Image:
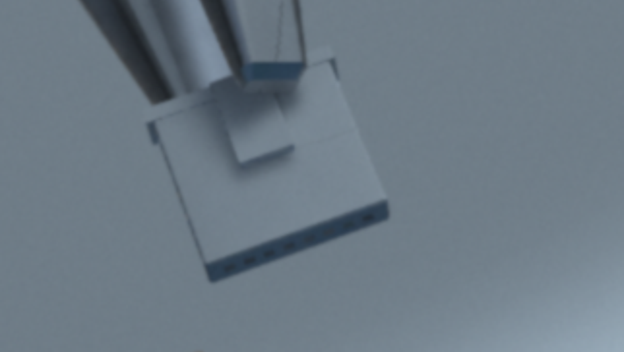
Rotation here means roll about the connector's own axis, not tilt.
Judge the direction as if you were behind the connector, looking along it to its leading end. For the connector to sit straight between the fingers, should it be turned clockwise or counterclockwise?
Counterclockwise
